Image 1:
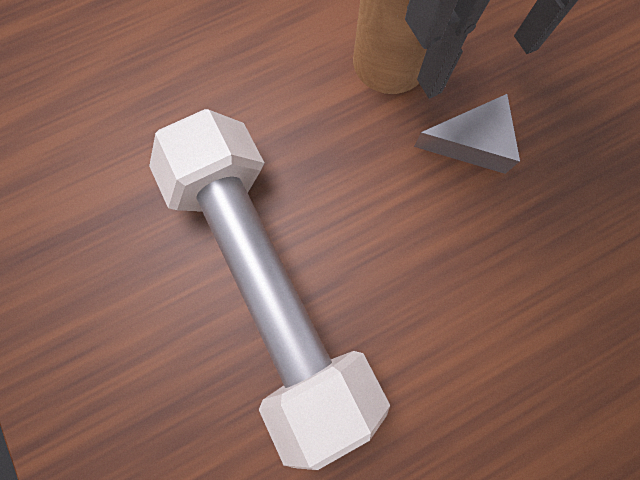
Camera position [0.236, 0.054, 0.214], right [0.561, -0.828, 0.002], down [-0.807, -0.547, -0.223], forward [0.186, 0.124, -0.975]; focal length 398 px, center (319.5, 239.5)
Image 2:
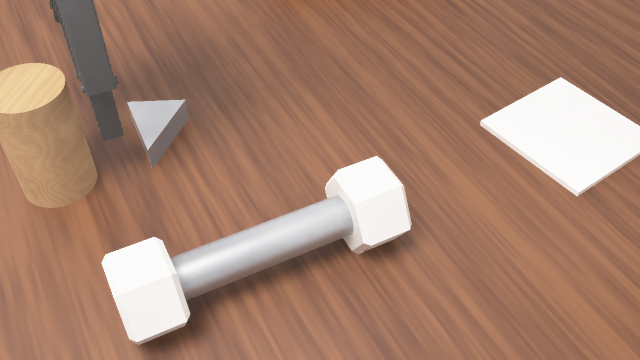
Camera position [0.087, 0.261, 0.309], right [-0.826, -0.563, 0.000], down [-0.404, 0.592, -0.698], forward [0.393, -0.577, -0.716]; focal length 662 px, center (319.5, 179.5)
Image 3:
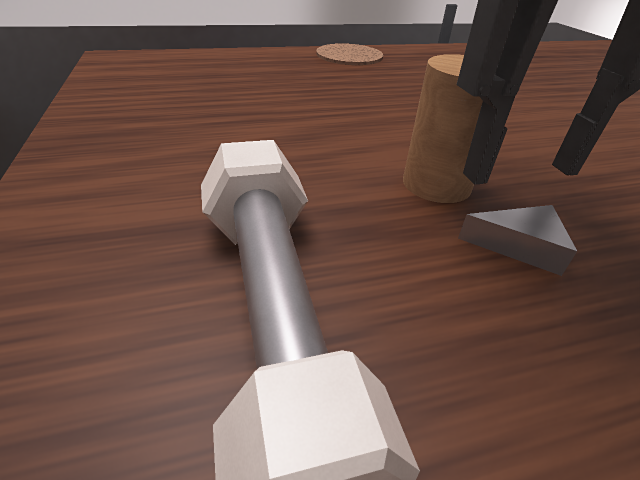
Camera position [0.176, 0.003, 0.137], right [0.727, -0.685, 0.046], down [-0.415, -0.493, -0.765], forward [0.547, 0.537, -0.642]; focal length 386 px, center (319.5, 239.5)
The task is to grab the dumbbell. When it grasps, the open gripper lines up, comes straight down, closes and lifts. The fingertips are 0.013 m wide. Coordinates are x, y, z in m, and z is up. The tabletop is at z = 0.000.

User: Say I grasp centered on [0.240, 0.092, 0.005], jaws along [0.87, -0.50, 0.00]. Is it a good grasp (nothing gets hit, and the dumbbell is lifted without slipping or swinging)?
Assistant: Yes.
